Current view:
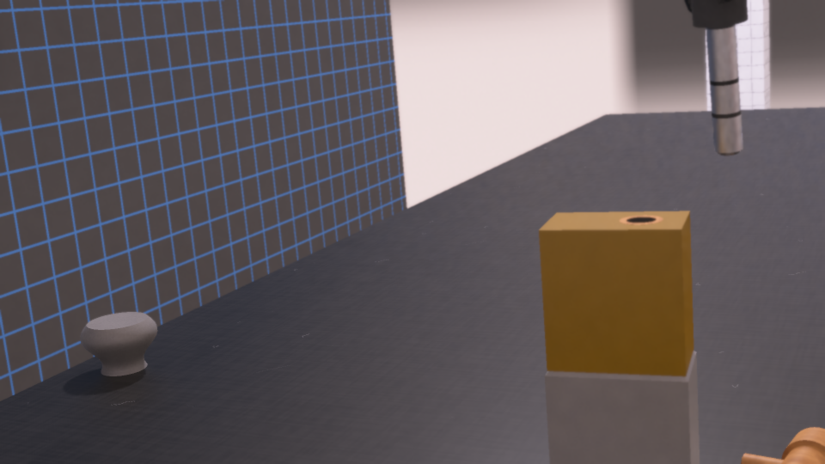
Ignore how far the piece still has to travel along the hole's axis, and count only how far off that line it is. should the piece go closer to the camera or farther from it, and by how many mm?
closer to the camera, 15.3 mm
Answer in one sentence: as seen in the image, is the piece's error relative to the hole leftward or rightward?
Its error is rightward.
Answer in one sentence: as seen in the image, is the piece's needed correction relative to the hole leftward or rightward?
Its needed correction is leftward.
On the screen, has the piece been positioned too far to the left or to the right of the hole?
It has been positioned too far to the right.
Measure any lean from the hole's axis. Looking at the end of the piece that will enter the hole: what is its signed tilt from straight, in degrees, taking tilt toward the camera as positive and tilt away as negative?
-8.2°
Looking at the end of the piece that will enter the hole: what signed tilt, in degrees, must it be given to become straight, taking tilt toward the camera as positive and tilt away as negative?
8.2°
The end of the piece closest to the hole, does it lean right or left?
It leans right.
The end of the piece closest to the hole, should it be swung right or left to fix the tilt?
It should be swung left.
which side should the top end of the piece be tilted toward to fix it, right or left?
right
